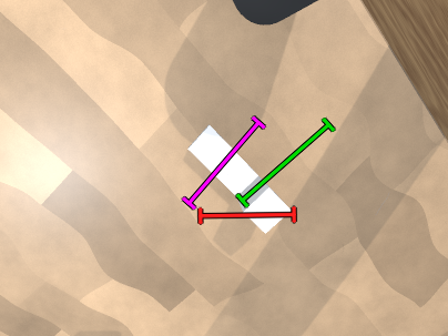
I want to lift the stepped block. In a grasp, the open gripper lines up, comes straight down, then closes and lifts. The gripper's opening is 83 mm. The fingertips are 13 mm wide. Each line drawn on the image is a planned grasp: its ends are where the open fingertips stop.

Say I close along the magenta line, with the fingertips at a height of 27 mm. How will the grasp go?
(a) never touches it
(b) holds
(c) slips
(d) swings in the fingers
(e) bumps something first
a
